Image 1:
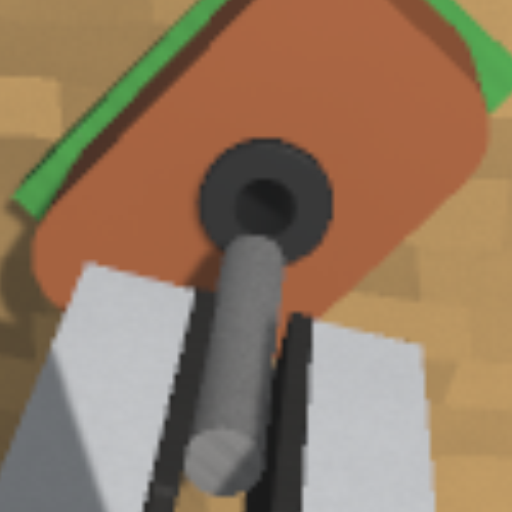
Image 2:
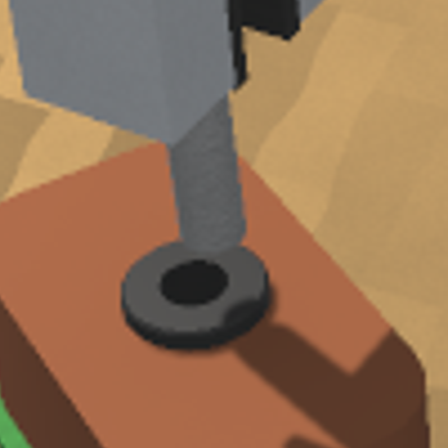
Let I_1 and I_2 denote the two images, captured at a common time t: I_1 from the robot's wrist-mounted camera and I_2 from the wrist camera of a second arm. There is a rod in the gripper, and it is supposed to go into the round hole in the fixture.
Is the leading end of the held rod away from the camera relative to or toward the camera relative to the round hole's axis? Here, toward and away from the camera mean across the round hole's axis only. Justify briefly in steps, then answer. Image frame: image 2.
Image 2: tip at (213, 231), round hole at (194, 283)
Image 1: tip at (253, 263), round hole at (265, 208)
Let g be the gap along the axis, d the offset away from image 2's camera, and s the offset to the right in image 2
s ≈ 2.7 mm
In image 2 it looks 5.0 mm out along the axis: 0.77 g + 0.64 d = 5.0
In image 1 it looks 6.5 mm out along the axis: 0.39 g - 0.52 d + 0.77 s = 6.5
Solving: g = 8.4 mm, d = -2.2 mm
So: Toward
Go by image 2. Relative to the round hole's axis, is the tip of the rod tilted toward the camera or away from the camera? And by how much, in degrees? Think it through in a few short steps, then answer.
Tip at (213, 231)
10 mm back along its center line: (202, 156)
If it were straight, that would be at (203, 156)
The difference has a component of 0.6 px away from the camera
At about 5.92 px/mm, that's 0.6 / 5.92 = 0.1 mm
Its back end leans asin(0.1 / 10) = 1° that way, so its tip points toward the camera
So: 1° toward
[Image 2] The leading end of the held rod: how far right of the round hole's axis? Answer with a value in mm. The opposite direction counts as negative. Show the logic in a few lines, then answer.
Tip at (213, 231), round hole at (194, 283)
Gap along the axis ≈ 8.4 mm
Pushed straight in, it lands at (221, 292)
Its miss has a component of 25.4 px right
Scale that way ≈ 9.34 px/mm
Offset = 25.4 / 9.34 = 2.7 mm
So: 2.7
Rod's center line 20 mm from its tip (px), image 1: (241, 341)
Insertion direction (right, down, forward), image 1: [0.00, -0.24, 0.97]
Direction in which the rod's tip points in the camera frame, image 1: [0.00, -0.23, 0.97]
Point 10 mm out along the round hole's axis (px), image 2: (184, 210)
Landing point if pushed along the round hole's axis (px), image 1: (258, 234)
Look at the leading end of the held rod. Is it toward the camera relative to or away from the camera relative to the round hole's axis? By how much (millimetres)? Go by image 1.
3.5 mm away
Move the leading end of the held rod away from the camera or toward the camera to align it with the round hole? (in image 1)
Toward
